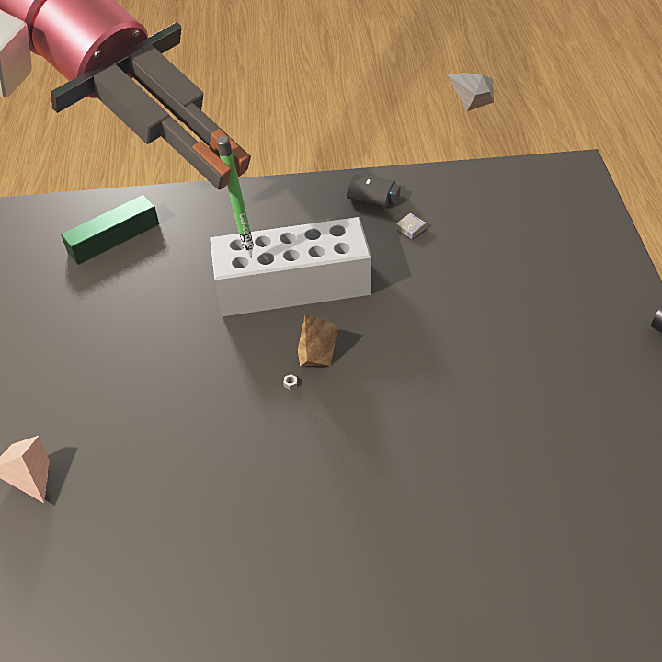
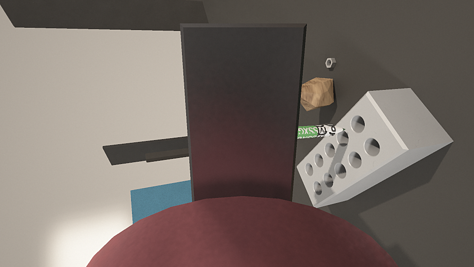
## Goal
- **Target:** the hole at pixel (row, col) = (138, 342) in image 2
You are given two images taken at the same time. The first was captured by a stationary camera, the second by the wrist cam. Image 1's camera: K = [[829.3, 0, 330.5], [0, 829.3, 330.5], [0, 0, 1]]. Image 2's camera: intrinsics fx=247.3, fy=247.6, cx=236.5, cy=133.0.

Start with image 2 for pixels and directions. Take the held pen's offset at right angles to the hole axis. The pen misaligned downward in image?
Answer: No
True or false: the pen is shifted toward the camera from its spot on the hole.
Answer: True
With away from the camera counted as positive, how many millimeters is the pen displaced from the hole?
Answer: -9.4 mm
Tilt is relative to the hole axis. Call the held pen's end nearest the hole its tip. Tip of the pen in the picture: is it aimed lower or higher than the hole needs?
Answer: lower
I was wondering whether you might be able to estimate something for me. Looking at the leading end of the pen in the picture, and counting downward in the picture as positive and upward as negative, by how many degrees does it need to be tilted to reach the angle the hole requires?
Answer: -2.8°
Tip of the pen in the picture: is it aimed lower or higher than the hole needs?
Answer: lower
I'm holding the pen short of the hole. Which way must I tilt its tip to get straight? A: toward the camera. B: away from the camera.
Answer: A
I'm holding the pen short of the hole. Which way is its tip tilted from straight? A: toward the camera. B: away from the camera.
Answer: B
